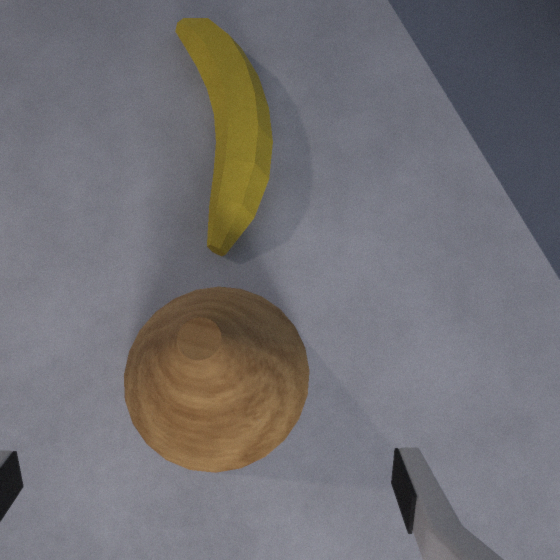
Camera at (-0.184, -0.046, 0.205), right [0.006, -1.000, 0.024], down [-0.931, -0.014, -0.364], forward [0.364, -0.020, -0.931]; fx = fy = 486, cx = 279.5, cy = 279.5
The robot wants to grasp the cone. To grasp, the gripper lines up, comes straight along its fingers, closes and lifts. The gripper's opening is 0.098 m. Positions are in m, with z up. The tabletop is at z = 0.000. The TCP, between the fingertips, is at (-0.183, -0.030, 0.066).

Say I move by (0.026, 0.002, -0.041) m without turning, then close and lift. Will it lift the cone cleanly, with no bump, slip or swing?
No

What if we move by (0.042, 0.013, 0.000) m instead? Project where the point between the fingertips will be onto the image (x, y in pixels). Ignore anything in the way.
(173, 313)

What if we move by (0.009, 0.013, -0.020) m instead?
(175, 437)

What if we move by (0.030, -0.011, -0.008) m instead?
(254, 362)
